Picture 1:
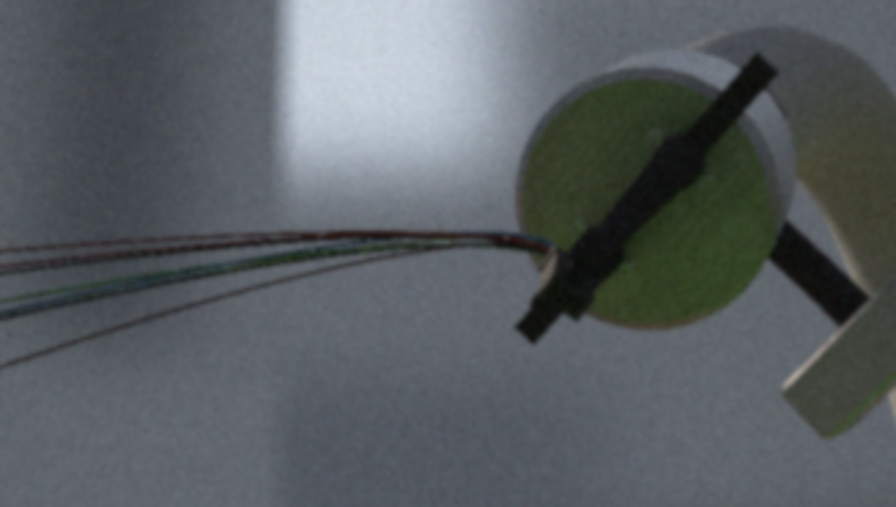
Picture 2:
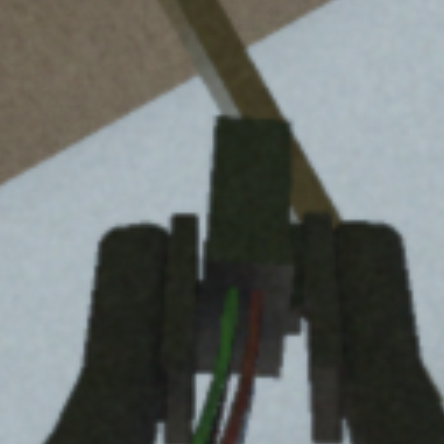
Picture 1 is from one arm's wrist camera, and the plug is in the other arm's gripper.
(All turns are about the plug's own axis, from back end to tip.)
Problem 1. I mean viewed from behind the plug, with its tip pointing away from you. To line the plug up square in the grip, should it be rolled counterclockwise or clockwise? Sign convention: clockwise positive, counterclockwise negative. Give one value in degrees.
-4
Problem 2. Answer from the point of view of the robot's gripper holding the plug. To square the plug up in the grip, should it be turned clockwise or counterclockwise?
counterclockwise
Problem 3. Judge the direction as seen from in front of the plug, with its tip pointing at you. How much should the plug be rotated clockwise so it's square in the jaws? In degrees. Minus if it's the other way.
4
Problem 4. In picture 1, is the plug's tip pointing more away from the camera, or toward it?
toward
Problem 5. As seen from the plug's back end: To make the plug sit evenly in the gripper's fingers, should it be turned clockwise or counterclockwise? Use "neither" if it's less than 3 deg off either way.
counterclockwise
